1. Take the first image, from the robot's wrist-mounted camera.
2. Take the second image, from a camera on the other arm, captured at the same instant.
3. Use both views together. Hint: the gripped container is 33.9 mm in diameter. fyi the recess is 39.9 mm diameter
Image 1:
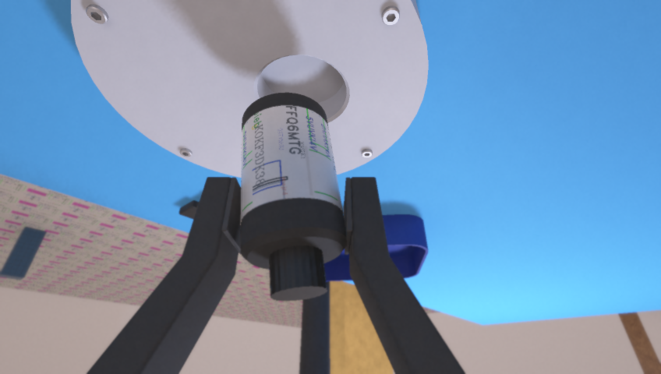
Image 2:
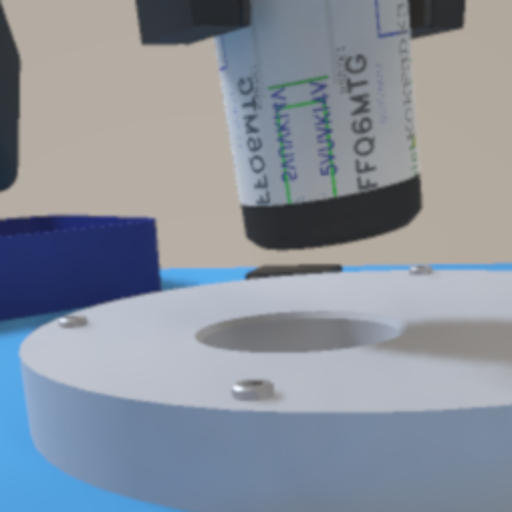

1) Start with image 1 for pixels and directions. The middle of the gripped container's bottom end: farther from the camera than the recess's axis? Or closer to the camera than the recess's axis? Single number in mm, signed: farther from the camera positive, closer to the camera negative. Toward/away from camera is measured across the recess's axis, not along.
-3
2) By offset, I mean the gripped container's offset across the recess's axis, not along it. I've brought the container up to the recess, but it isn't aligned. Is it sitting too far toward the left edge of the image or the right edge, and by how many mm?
The left edge, 6 mm
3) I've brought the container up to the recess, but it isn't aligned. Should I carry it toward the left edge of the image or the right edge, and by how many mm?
The right edge, 6 mm
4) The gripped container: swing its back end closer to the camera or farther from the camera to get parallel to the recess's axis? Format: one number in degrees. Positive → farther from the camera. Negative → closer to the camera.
1.2
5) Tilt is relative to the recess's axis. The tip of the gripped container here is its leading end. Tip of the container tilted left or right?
Left
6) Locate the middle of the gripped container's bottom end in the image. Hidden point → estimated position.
(285, 121)
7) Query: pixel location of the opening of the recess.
(302, 95)
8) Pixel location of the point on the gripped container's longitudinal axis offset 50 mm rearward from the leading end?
(294, 235)
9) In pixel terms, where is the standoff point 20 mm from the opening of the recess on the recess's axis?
(300, 130)
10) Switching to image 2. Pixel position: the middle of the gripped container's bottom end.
(333, 231)
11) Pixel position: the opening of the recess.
(299, 329)
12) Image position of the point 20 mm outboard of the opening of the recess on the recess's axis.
(296, 226)
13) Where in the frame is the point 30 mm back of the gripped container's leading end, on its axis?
(313, 61)
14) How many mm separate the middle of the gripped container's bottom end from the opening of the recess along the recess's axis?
19 mm
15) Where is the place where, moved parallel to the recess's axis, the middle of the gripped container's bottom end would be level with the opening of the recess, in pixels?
(334, 328)
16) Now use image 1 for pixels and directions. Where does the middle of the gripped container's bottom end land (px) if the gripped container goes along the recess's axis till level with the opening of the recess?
(288, 88)
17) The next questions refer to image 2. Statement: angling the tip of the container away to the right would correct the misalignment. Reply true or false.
false
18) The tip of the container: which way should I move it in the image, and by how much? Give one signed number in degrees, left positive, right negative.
6.3°
